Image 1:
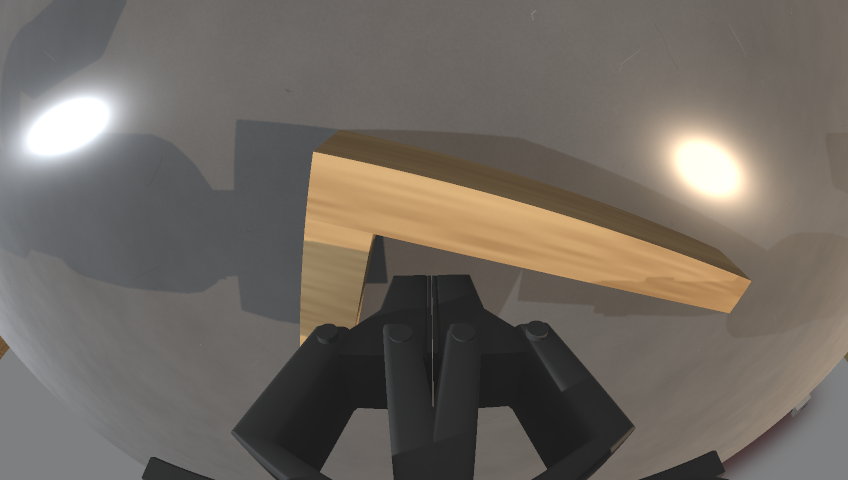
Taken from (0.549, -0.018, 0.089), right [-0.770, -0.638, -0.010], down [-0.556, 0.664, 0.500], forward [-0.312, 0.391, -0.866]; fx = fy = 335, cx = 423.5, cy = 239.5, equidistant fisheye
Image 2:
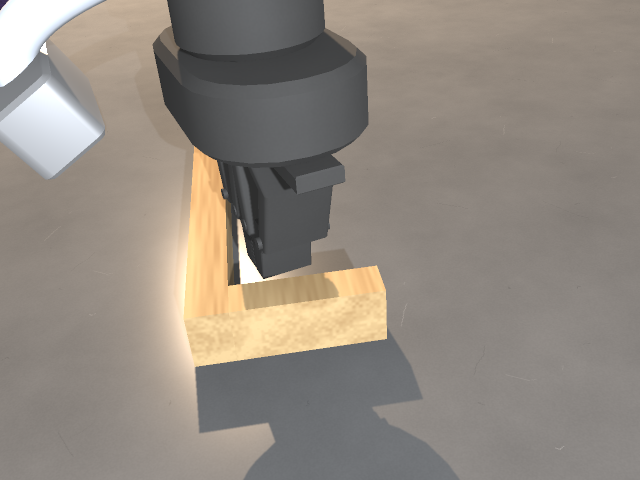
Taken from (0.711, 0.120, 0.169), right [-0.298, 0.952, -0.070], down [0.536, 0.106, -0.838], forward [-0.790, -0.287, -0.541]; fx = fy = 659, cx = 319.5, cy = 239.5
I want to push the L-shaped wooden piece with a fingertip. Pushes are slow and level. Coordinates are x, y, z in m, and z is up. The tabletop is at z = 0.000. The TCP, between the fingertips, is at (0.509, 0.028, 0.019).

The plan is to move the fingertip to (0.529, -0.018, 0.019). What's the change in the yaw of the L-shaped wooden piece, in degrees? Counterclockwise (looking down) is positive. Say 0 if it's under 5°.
-25

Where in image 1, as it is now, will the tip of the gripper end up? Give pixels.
(503, 125)

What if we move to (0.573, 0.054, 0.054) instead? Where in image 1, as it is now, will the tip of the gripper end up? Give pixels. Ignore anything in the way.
(125, 316)

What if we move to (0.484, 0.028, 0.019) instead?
(492, 342)

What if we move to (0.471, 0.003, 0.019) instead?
(578, 313)

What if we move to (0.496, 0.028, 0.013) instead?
(463, 312)
